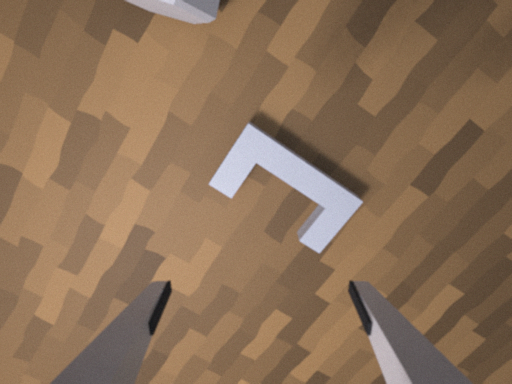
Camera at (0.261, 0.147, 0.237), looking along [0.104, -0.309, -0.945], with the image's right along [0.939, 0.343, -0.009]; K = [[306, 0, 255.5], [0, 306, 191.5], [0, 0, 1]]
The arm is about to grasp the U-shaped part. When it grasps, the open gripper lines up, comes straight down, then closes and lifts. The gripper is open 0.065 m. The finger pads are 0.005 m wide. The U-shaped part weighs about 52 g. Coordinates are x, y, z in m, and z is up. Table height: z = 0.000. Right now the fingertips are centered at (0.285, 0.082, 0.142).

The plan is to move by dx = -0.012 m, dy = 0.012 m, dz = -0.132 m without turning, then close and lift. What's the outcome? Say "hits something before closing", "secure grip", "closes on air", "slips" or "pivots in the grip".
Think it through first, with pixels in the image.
Open fingertips: (206, 161) and (292, 161)
Their height above the table: 0.010 m
Way in: a finger hits the U-shaped part at (293, 160).
Answer: hits something before closing
